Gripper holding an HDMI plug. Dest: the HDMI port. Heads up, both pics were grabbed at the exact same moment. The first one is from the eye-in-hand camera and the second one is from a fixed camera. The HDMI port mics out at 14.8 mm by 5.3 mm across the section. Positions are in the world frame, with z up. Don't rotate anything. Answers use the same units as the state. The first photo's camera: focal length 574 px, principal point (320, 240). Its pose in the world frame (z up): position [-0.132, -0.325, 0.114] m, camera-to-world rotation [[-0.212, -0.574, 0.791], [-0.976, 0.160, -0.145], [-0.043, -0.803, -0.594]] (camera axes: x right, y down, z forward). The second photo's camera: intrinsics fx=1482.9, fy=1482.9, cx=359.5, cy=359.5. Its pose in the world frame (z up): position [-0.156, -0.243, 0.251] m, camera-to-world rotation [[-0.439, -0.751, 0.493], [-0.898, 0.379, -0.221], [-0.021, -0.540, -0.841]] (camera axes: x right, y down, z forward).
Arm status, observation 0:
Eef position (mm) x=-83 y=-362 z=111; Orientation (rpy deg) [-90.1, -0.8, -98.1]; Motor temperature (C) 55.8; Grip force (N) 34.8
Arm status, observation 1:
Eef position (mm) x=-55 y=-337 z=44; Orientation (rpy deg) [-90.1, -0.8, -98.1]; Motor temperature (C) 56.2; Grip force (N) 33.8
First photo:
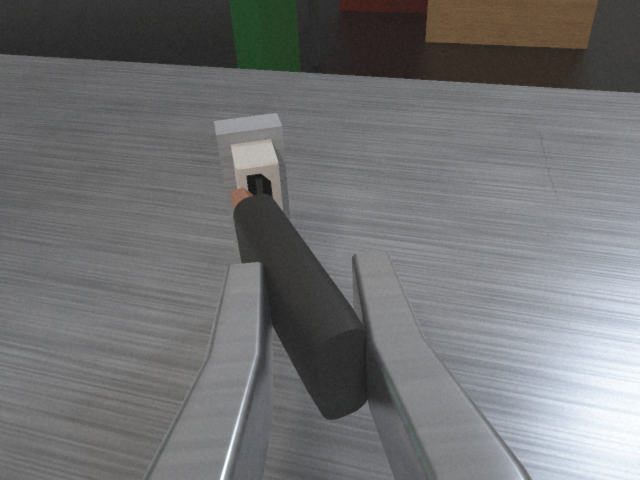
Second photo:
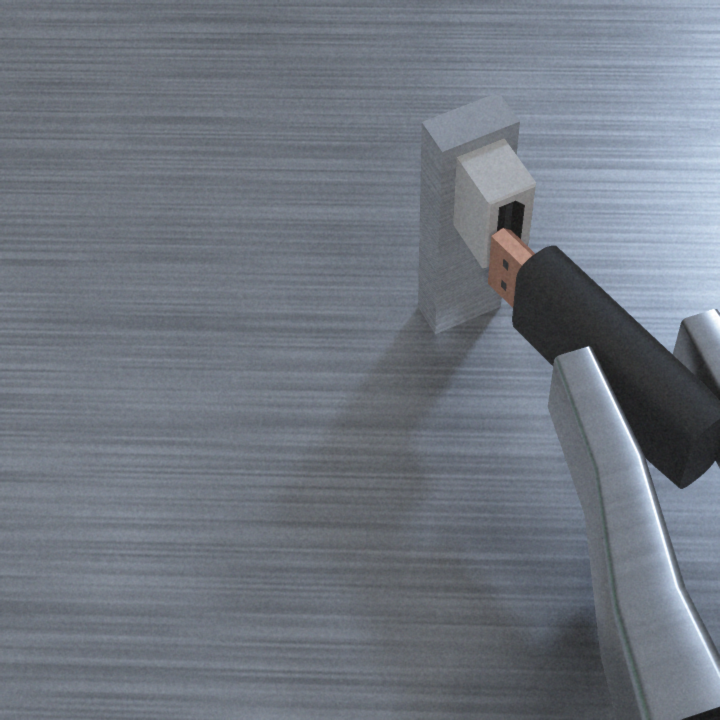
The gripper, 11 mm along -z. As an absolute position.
x=-55 y=-337 z=33
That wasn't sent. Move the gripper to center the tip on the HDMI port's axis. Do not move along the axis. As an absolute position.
x=-55 y=-341 z=44
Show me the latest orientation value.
[-90.1, -0.8, -98.1]
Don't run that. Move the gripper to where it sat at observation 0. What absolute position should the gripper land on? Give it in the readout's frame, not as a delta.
x=-83 y=-362 z=111
